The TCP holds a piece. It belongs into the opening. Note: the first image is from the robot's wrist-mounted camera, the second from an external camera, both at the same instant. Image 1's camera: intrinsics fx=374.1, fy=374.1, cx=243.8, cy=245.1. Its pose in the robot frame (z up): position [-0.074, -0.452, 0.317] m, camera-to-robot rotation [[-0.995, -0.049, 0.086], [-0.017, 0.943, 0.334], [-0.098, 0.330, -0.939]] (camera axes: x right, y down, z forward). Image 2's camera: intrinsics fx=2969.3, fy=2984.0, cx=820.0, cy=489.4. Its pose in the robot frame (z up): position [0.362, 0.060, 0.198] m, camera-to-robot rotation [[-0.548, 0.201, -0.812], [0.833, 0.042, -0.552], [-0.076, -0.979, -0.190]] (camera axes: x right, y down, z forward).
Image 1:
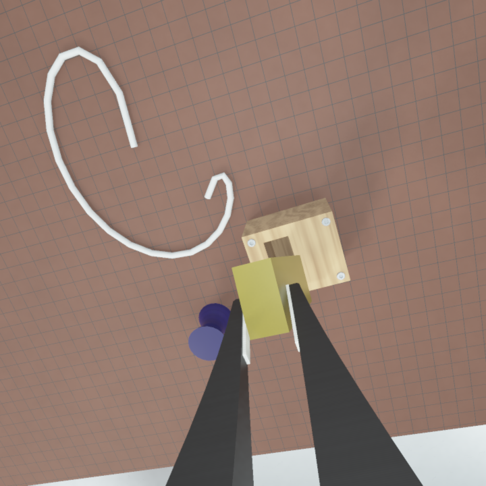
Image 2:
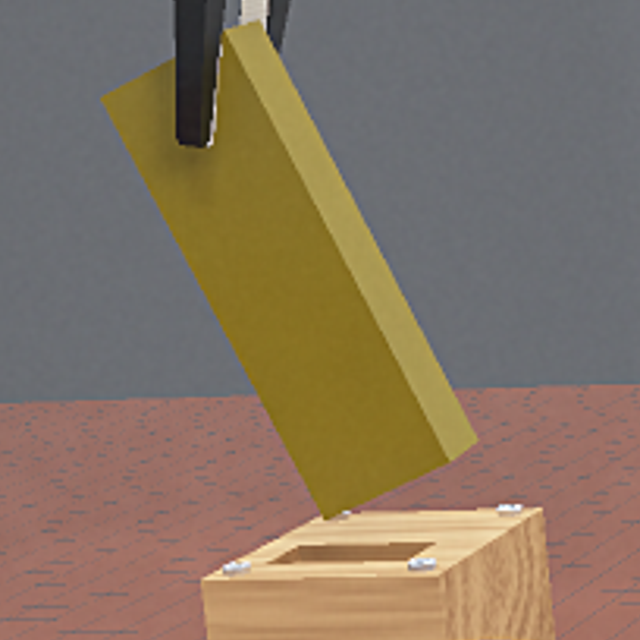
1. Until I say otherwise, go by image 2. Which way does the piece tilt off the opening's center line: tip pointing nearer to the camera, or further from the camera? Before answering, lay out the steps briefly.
If it were straight, the piece would be seen about 80° from end-on
It's seen about 85° from end-on
Its rear end leans 85 - 80 = 5° further from the camera, so its tip points nearer to the camera
Final answer: Nearer
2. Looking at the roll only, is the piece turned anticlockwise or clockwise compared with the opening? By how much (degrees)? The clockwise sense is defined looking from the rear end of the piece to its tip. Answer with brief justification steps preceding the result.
Across its tip, its midline runs from (340, 510) to (464, 451)
Matched to the opening, that would run from (340, 510) to (464, 451)
So it's rolled about 0°
Final answer: 0°
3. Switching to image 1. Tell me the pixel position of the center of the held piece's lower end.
(293, 280)
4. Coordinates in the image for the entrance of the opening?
(282, 260)
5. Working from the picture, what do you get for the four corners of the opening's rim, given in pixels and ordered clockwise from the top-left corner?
(263, 242), (288, 235), (300, 276), (276, 283)
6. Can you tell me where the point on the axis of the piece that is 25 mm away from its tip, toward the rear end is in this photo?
(287, 284)
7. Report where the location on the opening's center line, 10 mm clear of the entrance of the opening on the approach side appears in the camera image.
(282, 265)
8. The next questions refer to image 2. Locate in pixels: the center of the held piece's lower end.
(402, 481)
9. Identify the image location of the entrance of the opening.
(352, 552)
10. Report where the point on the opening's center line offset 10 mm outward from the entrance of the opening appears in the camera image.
(346, 505)
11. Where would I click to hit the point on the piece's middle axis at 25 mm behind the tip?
(345, 372)
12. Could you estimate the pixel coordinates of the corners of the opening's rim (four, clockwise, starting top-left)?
(264, 564), (299, 545), (438, 541), (407, 560)
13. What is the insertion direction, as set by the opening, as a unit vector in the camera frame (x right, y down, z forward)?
[0.08, 0.98, 0.19]
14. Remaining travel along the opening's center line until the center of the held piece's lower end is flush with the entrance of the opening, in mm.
13.9 mm
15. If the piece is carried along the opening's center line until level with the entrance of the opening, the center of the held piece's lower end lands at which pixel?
(409, 547)
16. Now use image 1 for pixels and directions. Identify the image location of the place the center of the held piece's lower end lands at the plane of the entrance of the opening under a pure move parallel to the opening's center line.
(292, 272)
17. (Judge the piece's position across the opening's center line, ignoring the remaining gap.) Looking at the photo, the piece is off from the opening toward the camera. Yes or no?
No
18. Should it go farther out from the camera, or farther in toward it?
Farther in toward the camera, 9.5 mm.
